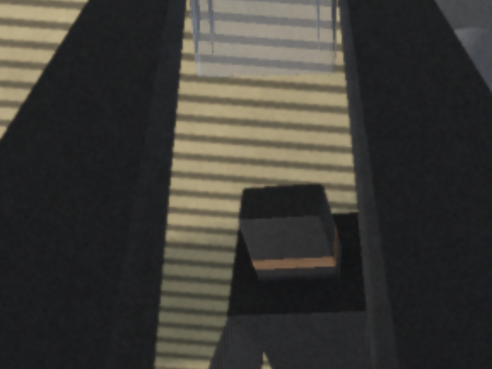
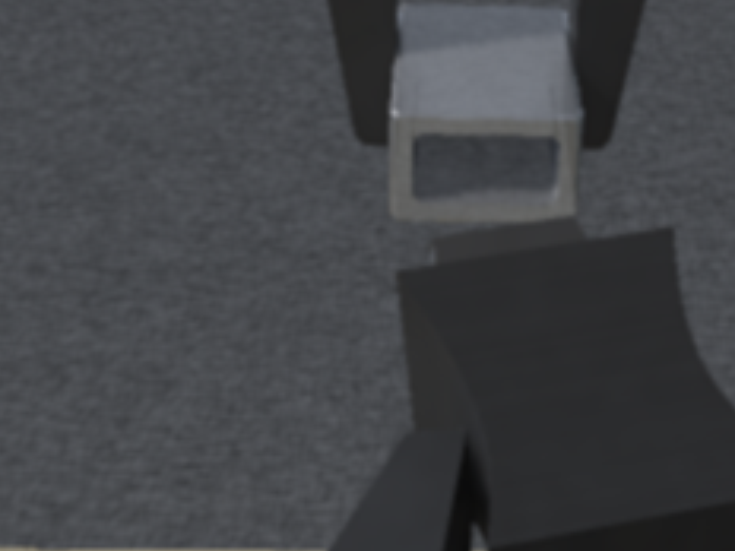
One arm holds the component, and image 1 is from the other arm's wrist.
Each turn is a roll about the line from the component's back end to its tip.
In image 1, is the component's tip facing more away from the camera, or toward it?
toward
